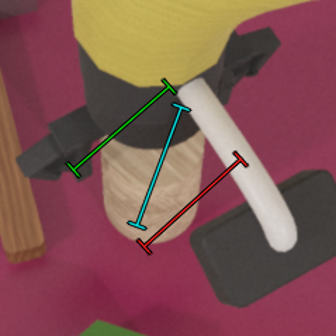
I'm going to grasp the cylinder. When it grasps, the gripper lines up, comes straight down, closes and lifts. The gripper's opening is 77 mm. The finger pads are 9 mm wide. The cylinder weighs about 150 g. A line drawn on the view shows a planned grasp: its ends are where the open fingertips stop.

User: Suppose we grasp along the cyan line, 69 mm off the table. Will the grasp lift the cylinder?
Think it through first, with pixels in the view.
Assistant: Open fingertips: (137, 225) and (181, 107)
Way in: clear.
The fingers overlap it by 26 mm from their tips.
Width at the pads: 57 mm
Once gripped, the pads press on it head-on.
Weight: about 150 g
Center of mass: (151, 170), 6 mm horizontally from the middle of where it's gripped
The pads can hold that.
Answer: Yes
